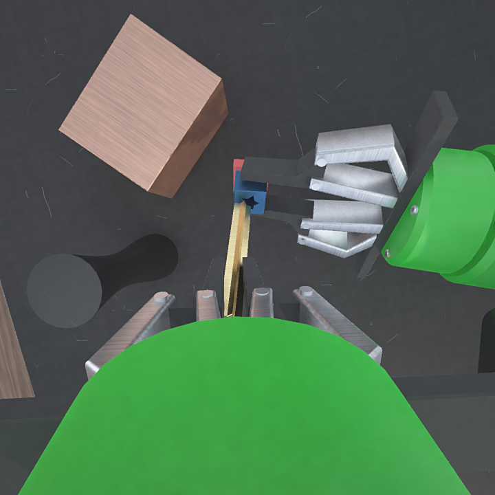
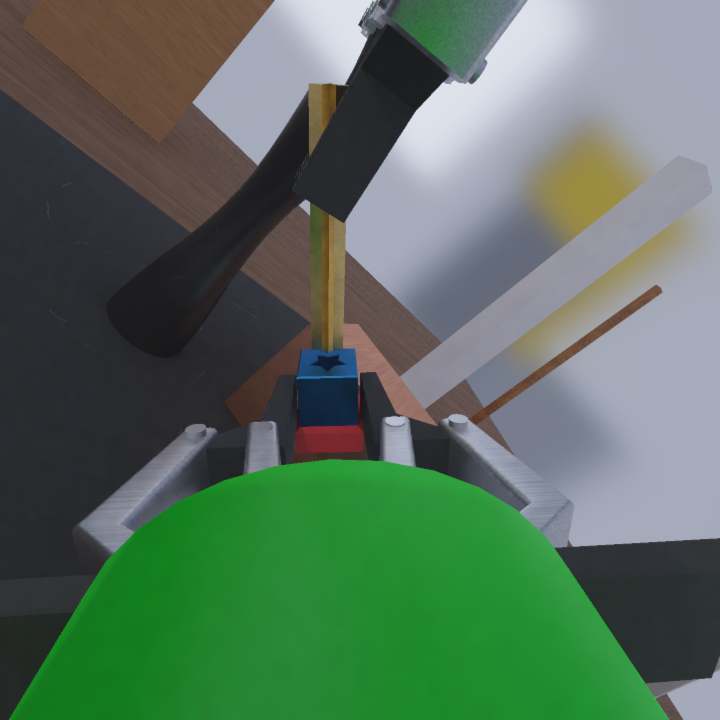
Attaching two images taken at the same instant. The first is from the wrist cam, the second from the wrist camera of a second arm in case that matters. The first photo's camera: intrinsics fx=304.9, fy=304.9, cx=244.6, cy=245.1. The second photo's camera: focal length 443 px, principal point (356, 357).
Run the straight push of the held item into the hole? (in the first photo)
No. Twist the held item 5 deg clockwise, as seen from its tail end. Shift the held item 4.0 mm right. Then push it straight in.
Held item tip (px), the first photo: (242, 206)
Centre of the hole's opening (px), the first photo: (249, 203)
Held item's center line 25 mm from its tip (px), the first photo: (238, 240)
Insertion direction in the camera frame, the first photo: [0.05, -0.78, 0.62]
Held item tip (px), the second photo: (326, 347)
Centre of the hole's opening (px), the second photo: (327, 361)
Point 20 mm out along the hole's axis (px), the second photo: (325, 298)
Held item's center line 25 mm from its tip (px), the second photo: (327, 266)
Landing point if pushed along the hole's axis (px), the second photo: (327, 355)
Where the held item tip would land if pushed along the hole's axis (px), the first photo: (242, 203)
